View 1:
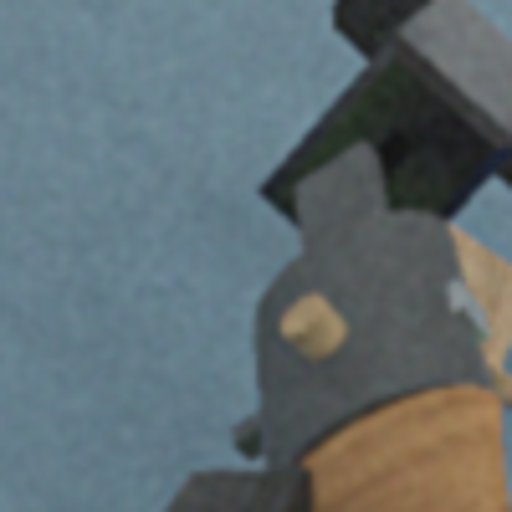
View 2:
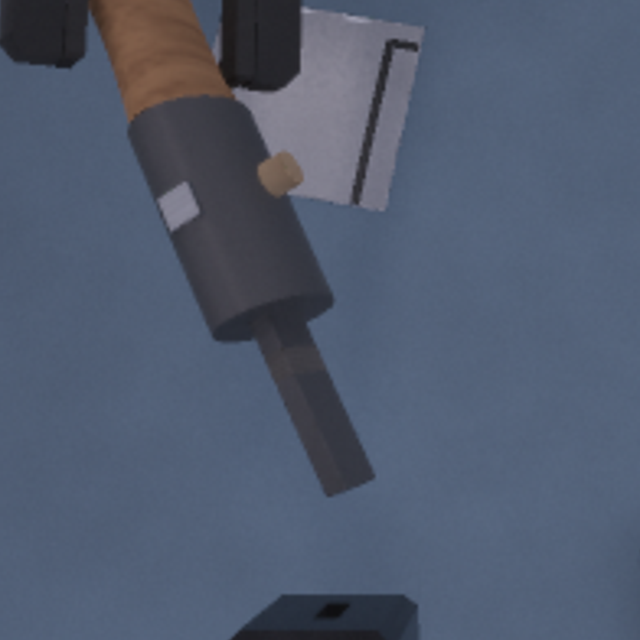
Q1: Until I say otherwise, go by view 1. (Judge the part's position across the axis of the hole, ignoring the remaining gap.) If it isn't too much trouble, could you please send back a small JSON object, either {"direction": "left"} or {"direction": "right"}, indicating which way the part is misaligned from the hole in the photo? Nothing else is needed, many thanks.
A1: {"direction": "left"}

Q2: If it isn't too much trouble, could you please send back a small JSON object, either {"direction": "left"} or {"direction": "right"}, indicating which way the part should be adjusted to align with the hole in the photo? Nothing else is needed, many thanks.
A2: {"direction": "right"}

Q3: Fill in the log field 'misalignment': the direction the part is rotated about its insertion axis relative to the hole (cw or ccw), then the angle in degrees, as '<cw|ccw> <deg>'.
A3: cw 15

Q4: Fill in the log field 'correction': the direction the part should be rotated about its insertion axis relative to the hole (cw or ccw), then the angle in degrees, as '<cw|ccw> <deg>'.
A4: ccw 15

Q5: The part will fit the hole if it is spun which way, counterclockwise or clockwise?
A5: counterclockwise

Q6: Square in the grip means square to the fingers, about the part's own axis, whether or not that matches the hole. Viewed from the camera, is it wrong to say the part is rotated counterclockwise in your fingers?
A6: No

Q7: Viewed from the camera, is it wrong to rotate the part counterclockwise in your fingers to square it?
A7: Yes

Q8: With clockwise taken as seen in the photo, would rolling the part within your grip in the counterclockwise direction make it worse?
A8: Yes

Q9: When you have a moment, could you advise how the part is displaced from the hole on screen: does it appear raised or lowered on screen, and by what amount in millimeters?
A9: Raised, 2.8 mm

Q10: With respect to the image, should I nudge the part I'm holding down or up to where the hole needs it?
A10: down

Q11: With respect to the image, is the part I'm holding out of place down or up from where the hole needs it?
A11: up

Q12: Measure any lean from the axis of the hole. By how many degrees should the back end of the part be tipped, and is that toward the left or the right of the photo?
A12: 16°, toward the left.

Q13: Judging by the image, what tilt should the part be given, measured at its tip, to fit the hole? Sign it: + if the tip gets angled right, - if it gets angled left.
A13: 16°

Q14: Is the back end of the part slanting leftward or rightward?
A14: It slants rightward.

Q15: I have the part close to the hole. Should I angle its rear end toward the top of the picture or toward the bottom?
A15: Top
